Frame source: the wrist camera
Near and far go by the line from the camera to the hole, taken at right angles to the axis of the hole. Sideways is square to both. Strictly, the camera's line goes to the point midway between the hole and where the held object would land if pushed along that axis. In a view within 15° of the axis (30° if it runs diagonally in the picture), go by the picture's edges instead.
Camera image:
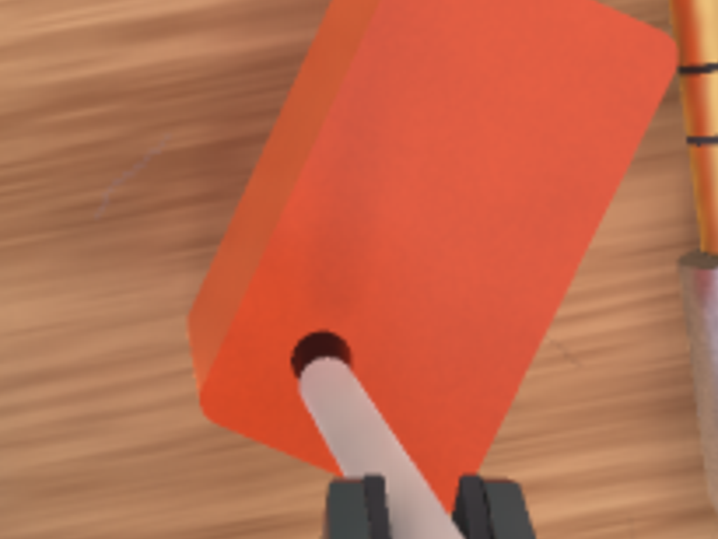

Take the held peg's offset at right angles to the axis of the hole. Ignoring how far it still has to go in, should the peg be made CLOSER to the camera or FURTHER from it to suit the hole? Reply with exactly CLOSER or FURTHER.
CLOSER
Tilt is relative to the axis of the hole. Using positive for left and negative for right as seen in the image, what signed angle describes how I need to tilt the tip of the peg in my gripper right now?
-2°
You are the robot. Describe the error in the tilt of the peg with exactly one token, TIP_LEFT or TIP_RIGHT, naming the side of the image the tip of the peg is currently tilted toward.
TIP_LEFT
